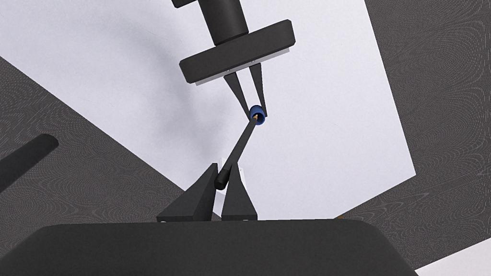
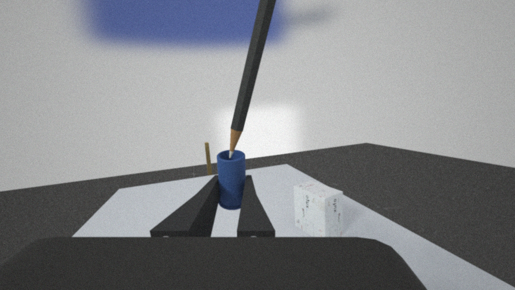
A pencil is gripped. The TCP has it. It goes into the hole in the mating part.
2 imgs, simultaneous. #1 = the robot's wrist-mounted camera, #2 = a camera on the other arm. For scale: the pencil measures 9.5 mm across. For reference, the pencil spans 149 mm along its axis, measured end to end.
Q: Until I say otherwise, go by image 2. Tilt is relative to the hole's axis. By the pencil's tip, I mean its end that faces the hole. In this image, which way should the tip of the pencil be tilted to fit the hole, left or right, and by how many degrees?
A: Right, 15 degrees
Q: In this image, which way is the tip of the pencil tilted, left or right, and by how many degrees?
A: Left, 15 degrees
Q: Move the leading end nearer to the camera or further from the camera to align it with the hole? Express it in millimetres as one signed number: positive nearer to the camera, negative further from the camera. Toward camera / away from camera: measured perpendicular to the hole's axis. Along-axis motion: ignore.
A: -5
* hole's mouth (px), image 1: (258, 118)
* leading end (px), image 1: (256, 114)
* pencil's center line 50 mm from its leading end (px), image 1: (248, 129)
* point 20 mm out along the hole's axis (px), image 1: (258, 122)
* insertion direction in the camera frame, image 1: [0.00, -0.35, 0.94]
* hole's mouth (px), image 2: (231, 154)
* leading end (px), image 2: (230, 157)
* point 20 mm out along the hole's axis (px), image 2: (229, 127)
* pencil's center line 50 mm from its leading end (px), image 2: (247, 83)
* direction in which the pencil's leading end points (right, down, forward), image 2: [-0.26, 0.91, 0.33]
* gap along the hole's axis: 0 mm
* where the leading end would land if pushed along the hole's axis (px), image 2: (230, 158)
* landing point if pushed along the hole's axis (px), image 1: (256, 114)
